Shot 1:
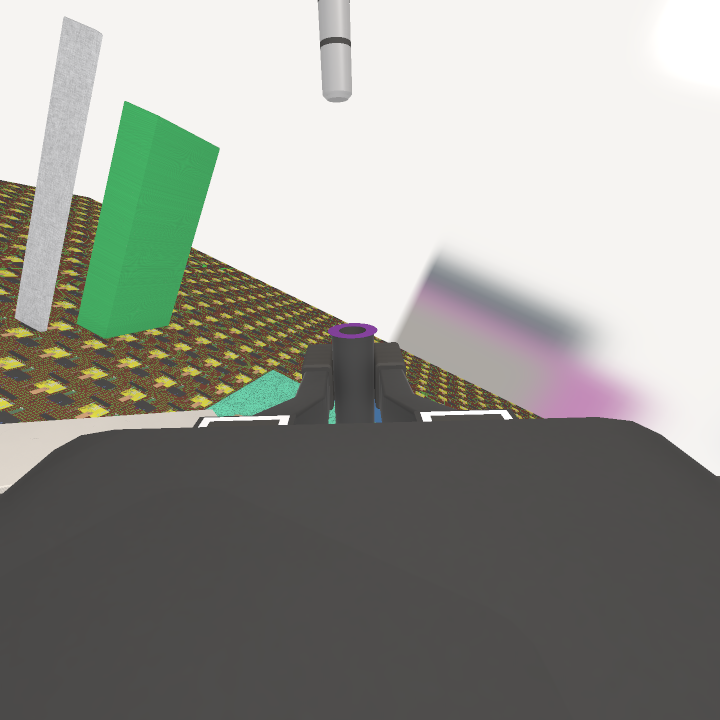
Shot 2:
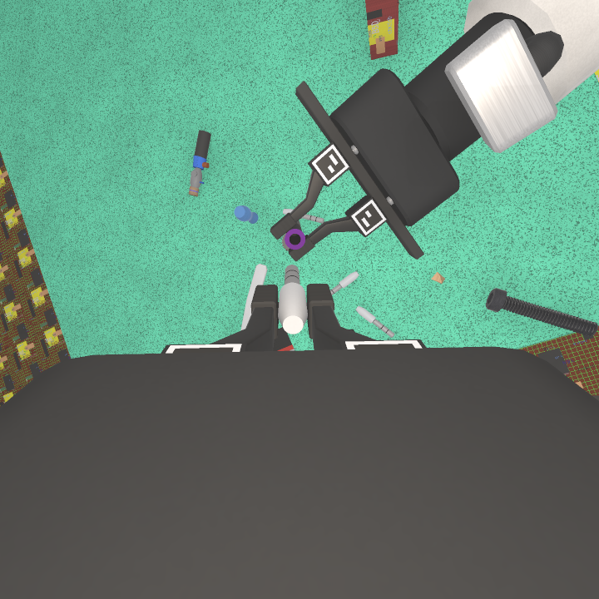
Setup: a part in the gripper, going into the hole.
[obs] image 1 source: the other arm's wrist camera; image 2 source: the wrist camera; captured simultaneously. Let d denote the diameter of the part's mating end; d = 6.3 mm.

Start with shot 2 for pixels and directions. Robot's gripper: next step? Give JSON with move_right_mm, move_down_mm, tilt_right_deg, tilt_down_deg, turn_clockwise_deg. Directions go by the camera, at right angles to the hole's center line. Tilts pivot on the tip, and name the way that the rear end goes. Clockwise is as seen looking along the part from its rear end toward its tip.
{"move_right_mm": 2.8, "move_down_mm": -4.7, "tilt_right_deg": 1, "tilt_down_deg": -1, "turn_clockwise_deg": 0}
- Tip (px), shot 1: [337, 99]
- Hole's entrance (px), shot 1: [352, 330]
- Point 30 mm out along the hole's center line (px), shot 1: [349, 200]
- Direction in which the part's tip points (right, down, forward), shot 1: [0.03, 0.93, 0.35]
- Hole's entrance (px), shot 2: [295, 239]
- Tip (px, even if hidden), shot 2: [291, 270]
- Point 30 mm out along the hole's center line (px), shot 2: [296, 250]
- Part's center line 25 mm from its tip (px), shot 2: [292, 289]
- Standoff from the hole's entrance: 50.1 mm
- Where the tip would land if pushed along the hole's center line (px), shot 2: [290, 247]
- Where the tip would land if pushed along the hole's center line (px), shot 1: [345, 324]
